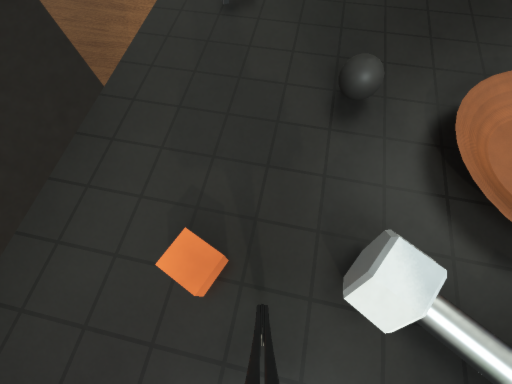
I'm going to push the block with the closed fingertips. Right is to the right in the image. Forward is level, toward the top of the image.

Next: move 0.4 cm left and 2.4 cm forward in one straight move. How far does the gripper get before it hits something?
All the way

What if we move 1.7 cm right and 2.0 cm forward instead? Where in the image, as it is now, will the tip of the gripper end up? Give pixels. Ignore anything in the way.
[284, 279]

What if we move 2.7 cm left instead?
[224, 309]

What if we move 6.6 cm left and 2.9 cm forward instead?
[175, 267]
